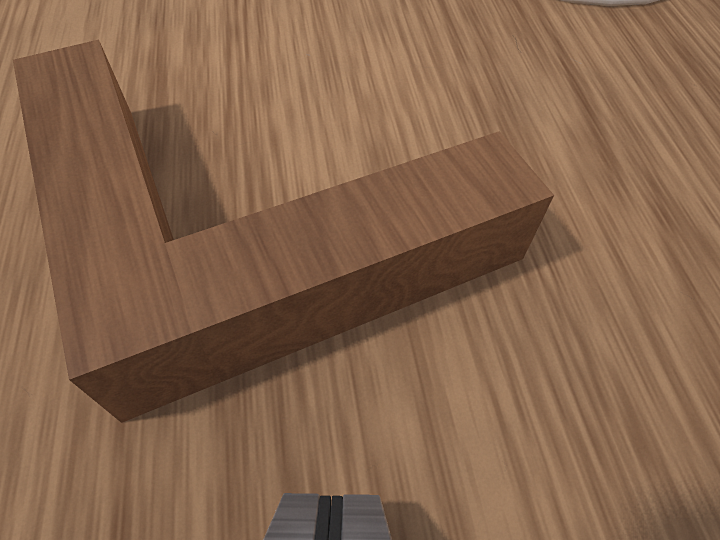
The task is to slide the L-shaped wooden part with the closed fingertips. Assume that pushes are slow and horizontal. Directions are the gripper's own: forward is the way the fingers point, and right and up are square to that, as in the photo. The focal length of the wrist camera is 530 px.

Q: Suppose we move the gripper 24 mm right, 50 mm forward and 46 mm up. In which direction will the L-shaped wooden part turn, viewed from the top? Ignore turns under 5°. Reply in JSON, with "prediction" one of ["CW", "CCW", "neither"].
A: {"prediction": "CCW"}

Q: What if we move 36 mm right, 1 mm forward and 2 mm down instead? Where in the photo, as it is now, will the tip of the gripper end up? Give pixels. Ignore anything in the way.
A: (517, 526)
